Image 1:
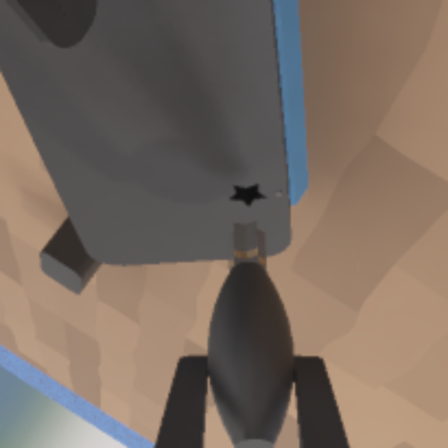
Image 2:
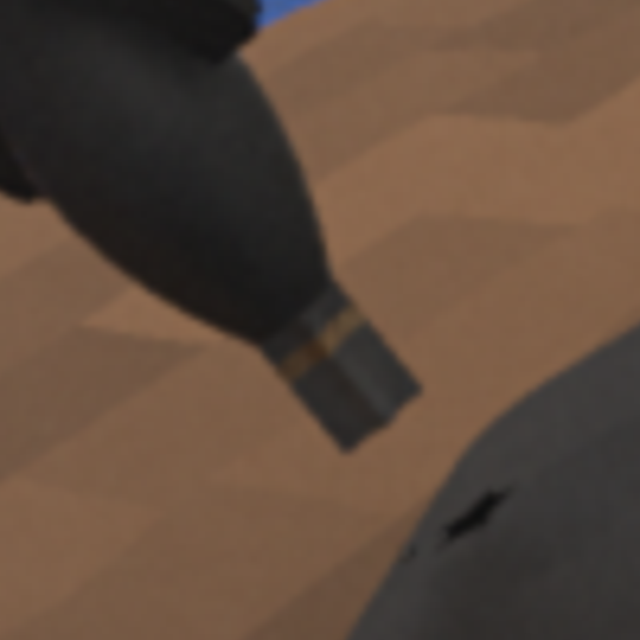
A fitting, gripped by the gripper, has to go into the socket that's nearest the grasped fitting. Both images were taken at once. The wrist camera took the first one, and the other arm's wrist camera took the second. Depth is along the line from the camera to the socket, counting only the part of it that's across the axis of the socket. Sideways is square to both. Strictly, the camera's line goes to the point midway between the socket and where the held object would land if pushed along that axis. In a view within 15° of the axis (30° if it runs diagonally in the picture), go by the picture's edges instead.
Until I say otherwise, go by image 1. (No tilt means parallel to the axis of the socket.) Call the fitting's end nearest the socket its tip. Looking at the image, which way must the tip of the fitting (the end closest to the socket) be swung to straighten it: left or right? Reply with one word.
right
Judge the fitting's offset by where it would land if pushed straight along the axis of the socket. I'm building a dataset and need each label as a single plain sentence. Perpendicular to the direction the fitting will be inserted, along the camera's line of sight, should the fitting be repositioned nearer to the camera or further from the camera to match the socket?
It should be repositioned further from the camera.
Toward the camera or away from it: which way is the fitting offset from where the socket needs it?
Toward
